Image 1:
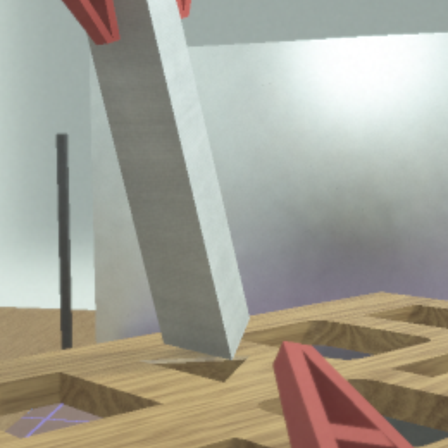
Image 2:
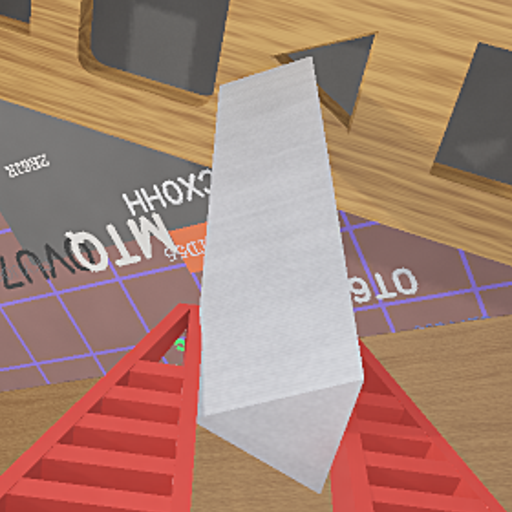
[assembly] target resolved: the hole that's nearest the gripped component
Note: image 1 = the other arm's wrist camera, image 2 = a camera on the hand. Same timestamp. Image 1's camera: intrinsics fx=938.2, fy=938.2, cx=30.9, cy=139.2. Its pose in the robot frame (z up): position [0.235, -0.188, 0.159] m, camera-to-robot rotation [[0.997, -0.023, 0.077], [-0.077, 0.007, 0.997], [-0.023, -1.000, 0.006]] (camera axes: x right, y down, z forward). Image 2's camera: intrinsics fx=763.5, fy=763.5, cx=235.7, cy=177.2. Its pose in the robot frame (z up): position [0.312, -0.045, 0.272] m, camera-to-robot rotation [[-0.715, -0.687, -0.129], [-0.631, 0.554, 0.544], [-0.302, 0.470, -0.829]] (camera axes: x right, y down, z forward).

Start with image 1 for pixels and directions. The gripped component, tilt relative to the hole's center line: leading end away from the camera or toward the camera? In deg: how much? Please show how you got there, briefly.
If it were straight, the gripped component would be seen about 78° from end-on
It's seen about 66° from end-on
Its back end leans 78 - 66 = 12° toward the camera, so its leading end points away from the camera
Final answer: Away, 12°
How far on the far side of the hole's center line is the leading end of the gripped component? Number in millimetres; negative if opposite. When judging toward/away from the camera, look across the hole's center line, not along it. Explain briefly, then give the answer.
Image 1: leading end at (214, 340), hole at (204, 365)
Image 2: leading end at (273, 95), hole at (331, 75)
Let g be the gap along the axis, d the offset away from image 1's camera, and s the offset to the right in image 1
s ≈ 2.6 mm
In image 1 it looks 6.1 mm out along the axis: 0.97 g + 0.23 d = 6.1
In image 2 it looks 10.4 mm out along the axis: 0.4 g + 0.77 d - 0.49 s = 10.4
Solving: g = 3.1 mm, d = 13.6 mm
Final answer: 13.6
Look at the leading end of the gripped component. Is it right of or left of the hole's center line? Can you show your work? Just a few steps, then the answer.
Leading end at (214, 340), hole at (204, 365)
Gap along the axis ≈ 3.0 mm
Pushed straight in, it lands at (215, 352)
Its miss has a component of 11.4 px right
Scale that way ≈ 4.3 px/mm
Offset = 11.4 / 4.3 = 2.7 mm
Final answer: Right
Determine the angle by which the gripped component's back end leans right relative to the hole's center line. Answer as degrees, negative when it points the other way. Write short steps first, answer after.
Leading end at (214, 340)
50 mm back along its center line: (168, 144)
If it were straight, that would be at (209, 134)
The difference has a component of 41.2 px left
At about 4.24 px/mm, that's 41.2 / 4.24 = 9.7 mm
Its back end leans asin(9.7 / 50) = 11° that way, so its leading end points right
Final answer: -11
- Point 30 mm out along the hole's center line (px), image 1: (200, 234)
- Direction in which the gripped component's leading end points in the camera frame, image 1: [0.25, 0.95, 0.17]
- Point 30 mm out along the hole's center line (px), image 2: (301, 129)
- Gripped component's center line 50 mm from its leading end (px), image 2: (280, 215)
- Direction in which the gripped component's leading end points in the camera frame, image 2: [0.02, -0.53, 0.85]
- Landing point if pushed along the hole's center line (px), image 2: (277, 90)
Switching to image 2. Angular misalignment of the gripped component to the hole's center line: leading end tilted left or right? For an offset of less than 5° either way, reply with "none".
Left
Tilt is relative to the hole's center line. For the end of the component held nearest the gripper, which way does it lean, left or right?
right
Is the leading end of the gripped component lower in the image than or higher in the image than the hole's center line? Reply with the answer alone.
Lower
